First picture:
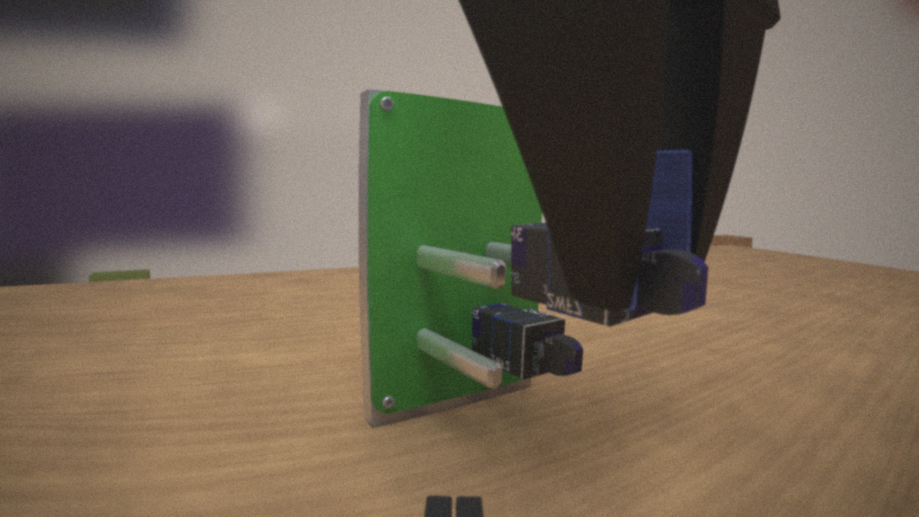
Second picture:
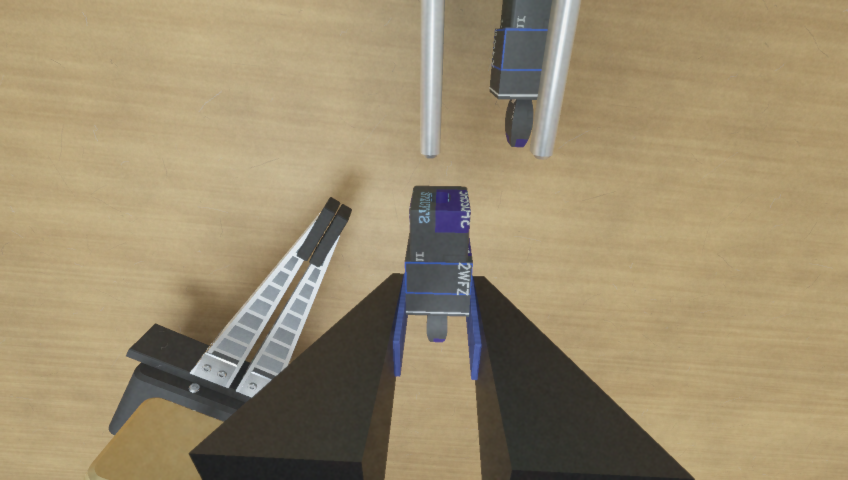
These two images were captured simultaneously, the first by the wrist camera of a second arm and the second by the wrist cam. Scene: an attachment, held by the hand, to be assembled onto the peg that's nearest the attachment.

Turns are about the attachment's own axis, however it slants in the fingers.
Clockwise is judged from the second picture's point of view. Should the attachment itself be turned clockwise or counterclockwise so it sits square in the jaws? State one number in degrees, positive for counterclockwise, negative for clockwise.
0
